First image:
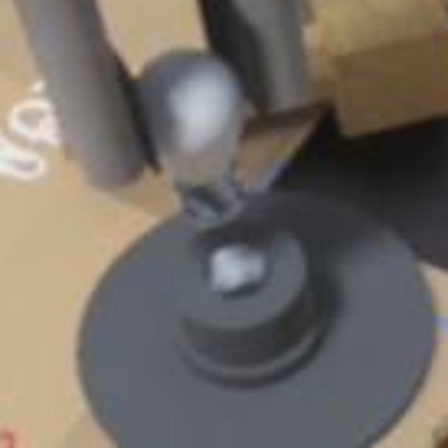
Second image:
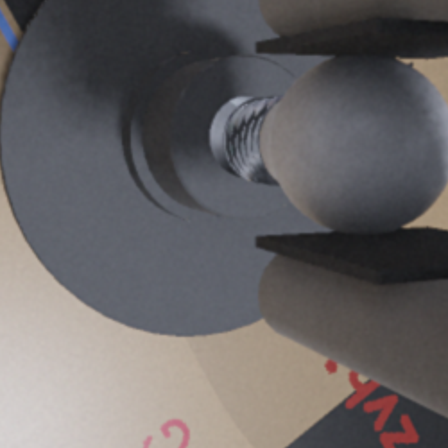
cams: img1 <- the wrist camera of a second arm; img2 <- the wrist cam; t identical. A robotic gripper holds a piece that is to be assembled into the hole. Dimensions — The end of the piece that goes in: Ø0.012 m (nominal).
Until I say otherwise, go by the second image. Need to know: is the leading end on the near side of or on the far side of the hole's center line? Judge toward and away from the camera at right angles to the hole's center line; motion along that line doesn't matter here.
near side
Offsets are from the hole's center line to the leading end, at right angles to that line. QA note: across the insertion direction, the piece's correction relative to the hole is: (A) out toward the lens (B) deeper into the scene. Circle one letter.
B
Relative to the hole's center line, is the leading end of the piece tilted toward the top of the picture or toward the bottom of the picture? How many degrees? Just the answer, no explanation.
0°
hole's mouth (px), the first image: (237, 271)
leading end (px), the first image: (211, 202)
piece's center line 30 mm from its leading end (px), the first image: (180, 83)
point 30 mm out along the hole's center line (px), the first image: (211, 164)
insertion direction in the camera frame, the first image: [0.11, 0.60, 0.79]
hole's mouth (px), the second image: (247, 137)
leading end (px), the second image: (260, 139)
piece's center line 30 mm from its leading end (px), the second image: (389, 144)
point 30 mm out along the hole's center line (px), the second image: (356, 141)
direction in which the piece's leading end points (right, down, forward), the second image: [-0.36, 0.00, 0.93]
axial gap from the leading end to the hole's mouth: 14.8 mm
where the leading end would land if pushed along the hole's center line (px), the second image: (216, 138)
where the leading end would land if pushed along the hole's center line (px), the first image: (224, 253)
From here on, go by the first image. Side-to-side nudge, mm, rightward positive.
1.5 mm
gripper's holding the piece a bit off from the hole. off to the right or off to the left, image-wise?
to the left
